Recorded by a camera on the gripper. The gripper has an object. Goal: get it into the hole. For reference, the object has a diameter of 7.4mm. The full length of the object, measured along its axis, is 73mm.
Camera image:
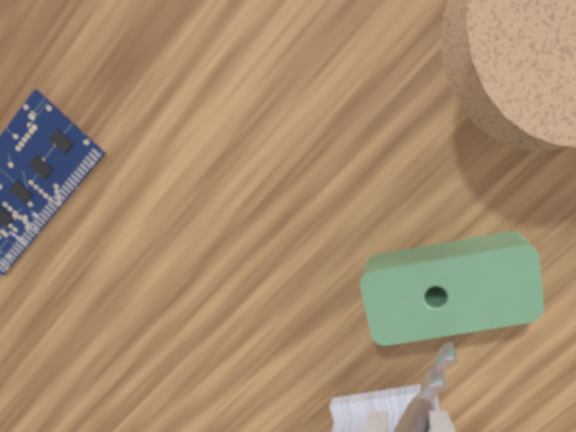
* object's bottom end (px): (451, 351)
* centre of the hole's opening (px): (435, 297)
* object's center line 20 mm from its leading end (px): (438, 377)
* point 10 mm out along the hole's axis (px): (437, 307)
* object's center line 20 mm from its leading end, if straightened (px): (456, 382)
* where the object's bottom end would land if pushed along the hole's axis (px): (445, 319)

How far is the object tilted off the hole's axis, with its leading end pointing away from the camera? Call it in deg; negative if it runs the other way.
7

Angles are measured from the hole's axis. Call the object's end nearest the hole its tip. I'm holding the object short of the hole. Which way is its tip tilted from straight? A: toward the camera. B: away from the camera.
B

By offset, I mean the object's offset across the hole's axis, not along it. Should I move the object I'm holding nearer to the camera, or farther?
I should move it nearer.

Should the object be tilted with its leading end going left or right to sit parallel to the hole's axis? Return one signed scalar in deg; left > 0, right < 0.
14

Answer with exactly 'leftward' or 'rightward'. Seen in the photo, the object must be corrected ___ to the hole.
leftward

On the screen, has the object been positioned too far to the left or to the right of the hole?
It has been positioned too far to the right.
